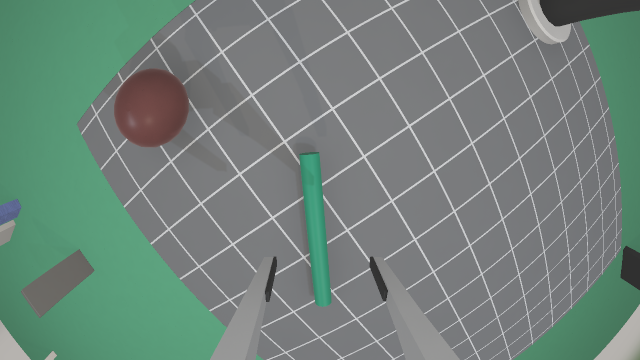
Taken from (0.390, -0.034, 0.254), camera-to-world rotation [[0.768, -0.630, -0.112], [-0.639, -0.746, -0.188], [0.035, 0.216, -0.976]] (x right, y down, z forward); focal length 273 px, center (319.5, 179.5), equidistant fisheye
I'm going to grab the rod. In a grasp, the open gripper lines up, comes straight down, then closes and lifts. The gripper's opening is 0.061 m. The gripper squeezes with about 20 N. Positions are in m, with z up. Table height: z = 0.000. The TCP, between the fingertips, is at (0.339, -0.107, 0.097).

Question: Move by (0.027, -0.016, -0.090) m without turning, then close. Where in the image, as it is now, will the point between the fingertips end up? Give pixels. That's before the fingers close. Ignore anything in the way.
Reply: (351, 210)

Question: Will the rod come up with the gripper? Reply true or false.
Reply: false
